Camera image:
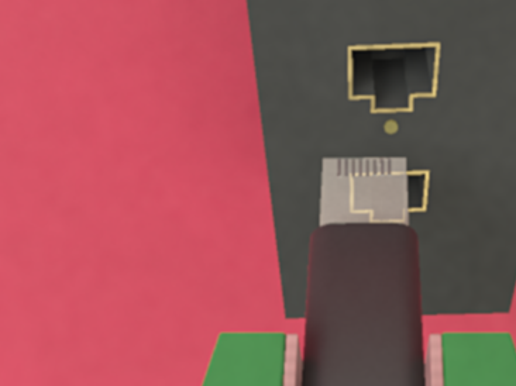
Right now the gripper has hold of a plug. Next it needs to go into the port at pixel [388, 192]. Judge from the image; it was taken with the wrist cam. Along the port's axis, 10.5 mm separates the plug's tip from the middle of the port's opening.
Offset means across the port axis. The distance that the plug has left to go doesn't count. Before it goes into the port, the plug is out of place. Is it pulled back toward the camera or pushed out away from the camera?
Pulled back

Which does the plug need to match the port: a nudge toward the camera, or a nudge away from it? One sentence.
It needs a nudge away from the camera.
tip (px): x=364, y=175
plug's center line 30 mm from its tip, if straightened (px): x=371, y=325
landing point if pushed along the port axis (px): x=362, y=135
